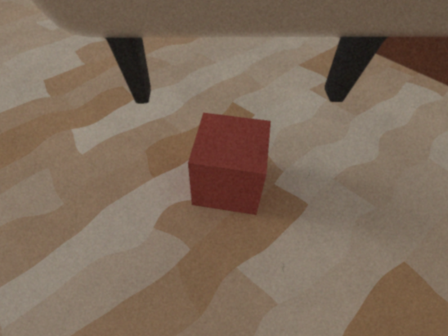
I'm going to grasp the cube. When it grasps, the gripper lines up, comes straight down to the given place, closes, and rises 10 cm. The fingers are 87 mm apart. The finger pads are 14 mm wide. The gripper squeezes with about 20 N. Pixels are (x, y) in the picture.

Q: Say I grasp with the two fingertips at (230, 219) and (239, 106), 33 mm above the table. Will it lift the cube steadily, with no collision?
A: Yes.
